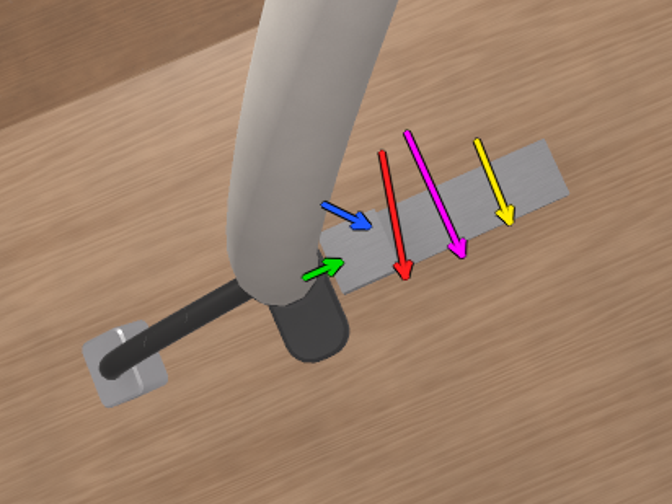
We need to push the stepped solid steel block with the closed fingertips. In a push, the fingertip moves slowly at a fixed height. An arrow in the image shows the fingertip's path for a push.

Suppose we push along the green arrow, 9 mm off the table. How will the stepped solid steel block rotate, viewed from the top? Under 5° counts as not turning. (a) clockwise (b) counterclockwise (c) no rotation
c

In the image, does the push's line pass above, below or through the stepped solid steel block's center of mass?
Through it

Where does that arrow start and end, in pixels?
From [305, 277] to [340, 262]
